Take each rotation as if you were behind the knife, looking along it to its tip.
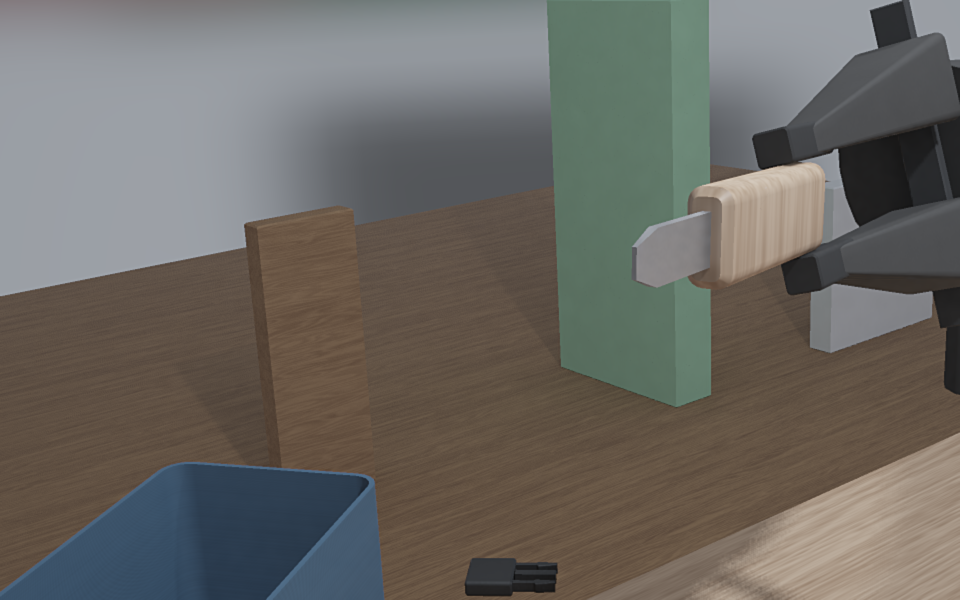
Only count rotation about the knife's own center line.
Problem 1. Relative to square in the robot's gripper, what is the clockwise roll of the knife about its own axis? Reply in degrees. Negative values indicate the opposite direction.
-16
